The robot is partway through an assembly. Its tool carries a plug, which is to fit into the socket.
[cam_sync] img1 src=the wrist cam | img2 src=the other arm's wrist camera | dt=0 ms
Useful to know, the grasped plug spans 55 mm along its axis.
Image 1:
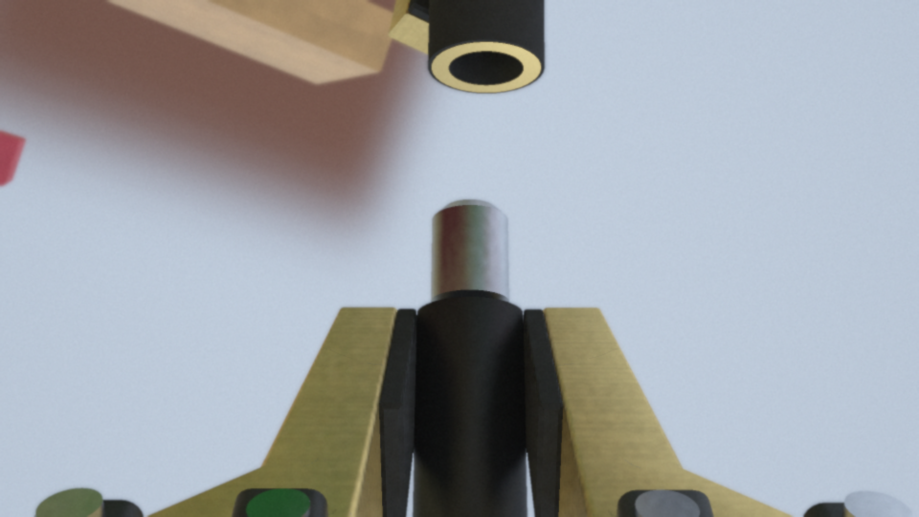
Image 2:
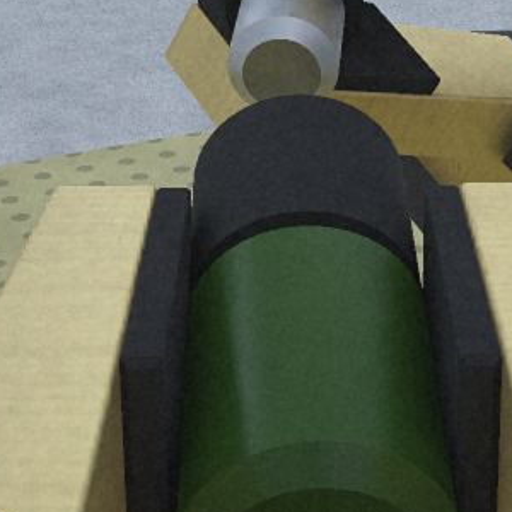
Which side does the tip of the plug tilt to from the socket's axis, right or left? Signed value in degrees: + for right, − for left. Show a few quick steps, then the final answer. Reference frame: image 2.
Tip at [281, 74]
10 mm back along its center line: [290, 25]
If it were straight, that would be at [279, 21]
The difference has a component of 10.9 px right
At about 10.83 px/mm, that's 10.9 / 10.83 = 1.0 mm
Its rear end leans asin(1.0 / 10) = 6° that way, so its tip points left
Answer: -6
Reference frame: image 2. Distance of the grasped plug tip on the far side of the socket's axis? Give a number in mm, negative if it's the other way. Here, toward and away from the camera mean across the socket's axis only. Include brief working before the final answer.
Image 2: tip at [281, 74], socket at [298, 185]
Image 1: tip at [470, 210], socket at [486, 68]
Let g be the gap along the axis, d the offset away from image 2's camera, and s the offset to the right in image 2
s ≈ -0.9 mm
In image 2 it looks 9.7 mm out along the axis: 0.55 g - 0.83 d - 0.01 s = 9.7
In image 1 it looks 17.9 mm out along the axis: 0.89 g - 0.23 d - 0.39 s = 17.9
Solving: g = 20.2 mm, d = 1.7 mm
Answer: 1.7
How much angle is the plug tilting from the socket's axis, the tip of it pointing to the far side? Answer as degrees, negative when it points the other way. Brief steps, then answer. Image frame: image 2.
Tip at [281, 74]
10 mm back along its center line: [290, 25]
If it were straight, that would be at [279, 21]
The difference has a component of 4.2 px to the far side
At about 9.6 px/mm, that's 4.2 / 9.6 = 0.4 mm
Its rear end leans asin(0.4 / 10) = 2° that way, so its tip points to the near side
Answer: -2
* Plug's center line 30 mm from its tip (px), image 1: [469, 444]
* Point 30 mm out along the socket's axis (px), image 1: [484, 285]
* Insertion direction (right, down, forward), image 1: [0.02, -0.97, 0.26]
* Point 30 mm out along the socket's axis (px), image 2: [288, 5]
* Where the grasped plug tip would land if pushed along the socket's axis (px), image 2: [287, 204]
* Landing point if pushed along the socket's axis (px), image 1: [471, 68]
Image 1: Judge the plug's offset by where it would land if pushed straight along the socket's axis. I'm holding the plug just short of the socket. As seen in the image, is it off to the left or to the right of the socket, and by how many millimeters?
To the left, 1.9 mm
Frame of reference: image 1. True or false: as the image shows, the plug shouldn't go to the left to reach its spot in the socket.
True
